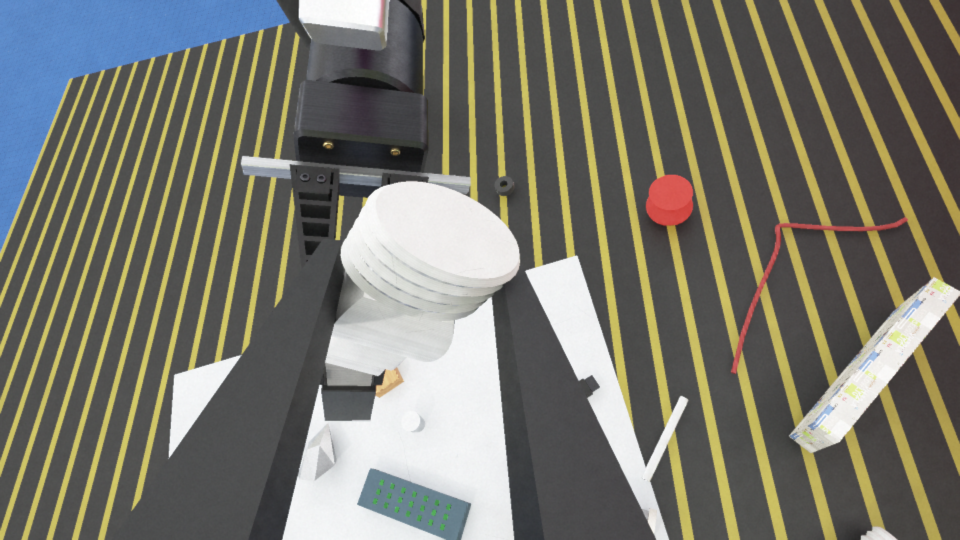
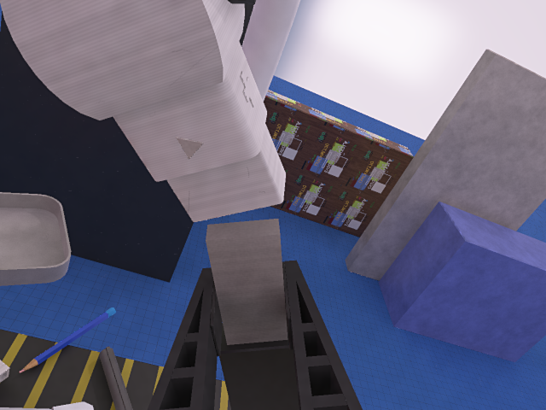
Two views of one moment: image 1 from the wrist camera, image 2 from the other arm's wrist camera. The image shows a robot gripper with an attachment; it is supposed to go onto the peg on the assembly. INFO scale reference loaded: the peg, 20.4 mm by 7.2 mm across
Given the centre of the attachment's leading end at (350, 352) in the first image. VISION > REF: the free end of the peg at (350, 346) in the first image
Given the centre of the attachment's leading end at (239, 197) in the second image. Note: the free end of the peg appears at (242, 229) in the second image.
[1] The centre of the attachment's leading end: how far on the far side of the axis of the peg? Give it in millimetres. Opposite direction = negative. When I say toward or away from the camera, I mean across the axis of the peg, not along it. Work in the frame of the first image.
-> -5

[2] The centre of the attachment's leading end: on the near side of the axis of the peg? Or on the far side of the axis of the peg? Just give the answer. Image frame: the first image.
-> Near side

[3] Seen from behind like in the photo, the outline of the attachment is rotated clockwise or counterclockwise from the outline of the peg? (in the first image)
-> clockwise

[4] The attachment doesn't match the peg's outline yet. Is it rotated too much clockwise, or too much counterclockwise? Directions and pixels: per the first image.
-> It's rotated too much clockwise.

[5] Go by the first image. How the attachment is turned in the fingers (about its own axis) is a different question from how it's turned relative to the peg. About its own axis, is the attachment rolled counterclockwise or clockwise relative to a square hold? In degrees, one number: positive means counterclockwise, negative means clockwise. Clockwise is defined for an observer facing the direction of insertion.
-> -4

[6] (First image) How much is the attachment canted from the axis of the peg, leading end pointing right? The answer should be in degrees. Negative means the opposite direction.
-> -16

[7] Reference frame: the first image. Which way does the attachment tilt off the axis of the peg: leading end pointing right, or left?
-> Left

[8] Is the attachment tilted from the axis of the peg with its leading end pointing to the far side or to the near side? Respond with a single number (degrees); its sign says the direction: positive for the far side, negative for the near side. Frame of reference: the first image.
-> -3
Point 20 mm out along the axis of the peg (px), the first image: (351, 329)
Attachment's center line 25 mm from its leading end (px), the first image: (370, 327)
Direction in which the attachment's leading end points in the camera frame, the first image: [-0.47, 0.48, 0.74]
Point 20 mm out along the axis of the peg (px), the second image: (234, 167)
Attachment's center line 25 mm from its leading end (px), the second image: (201, 122)
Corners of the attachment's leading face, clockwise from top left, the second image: (202, 192), (286, 172), (283, 203), (192, 223)
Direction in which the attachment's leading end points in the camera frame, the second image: [0.33, 0.73, 0.60]
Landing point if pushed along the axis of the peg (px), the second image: (242, 218)
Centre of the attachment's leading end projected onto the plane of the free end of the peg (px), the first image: (350, 358)

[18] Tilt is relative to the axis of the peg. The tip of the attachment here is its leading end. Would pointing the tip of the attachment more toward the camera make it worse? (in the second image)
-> No

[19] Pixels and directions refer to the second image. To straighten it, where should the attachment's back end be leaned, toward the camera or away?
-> It should be leaned away from the camera.
